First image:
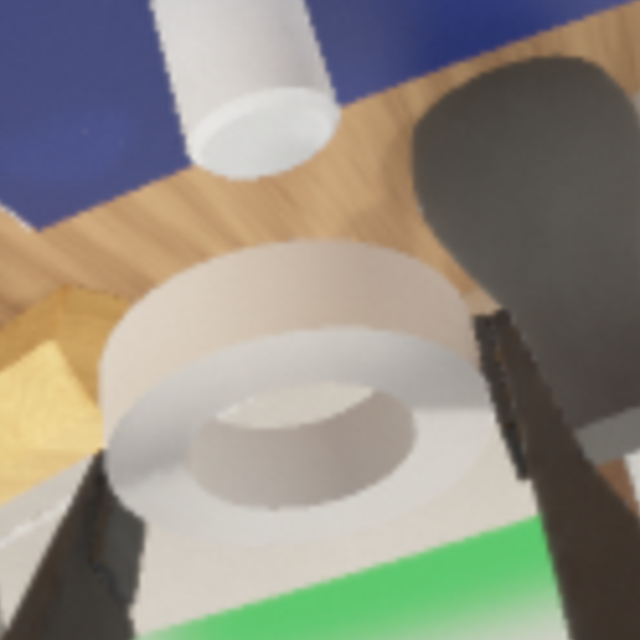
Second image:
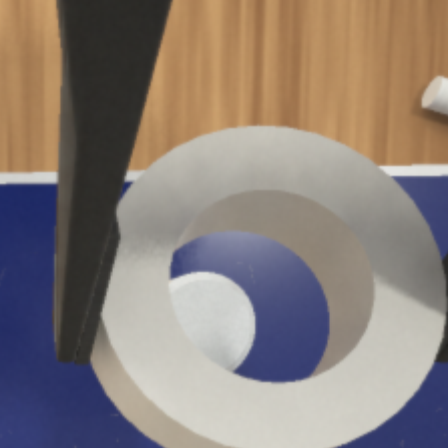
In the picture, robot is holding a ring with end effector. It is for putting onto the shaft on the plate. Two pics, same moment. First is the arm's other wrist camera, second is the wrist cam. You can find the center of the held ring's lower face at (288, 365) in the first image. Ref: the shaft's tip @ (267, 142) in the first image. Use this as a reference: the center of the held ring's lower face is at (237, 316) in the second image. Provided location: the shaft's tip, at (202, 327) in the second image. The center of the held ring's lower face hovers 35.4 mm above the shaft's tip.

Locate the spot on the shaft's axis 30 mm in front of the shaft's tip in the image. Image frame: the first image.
(317, 319)

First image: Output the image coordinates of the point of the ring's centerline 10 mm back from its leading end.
(298, 424)

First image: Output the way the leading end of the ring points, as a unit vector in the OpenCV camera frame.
[-0.15, -0.82, 0.55]

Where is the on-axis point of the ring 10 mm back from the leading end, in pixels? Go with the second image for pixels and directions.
(260, 294)

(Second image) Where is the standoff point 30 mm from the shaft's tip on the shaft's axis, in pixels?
(259, 321)

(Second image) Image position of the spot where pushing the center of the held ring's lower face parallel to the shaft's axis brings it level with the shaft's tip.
(175, 325)

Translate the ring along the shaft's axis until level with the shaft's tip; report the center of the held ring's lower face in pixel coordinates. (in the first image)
(231, 155)

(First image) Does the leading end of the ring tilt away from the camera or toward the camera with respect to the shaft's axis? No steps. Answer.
Away

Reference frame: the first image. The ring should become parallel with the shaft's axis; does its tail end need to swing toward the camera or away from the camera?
Away

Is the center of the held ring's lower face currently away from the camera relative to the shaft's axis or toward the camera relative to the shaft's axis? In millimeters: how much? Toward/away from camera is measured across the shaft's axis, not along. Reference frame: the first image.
Away, 0.7 mm

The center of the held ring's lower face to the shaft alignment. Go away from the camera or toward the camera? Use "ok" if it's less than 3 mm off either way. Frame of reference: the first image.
ok

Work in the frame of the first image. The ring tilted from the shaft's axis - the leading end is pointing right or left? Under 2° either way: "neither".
Right

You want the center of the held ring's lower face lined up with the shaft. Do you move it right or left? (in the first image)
Right

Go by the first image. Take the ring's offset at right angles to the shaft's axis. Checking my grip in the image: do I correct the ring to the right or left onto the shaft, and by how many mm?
Right, 5.8 mm
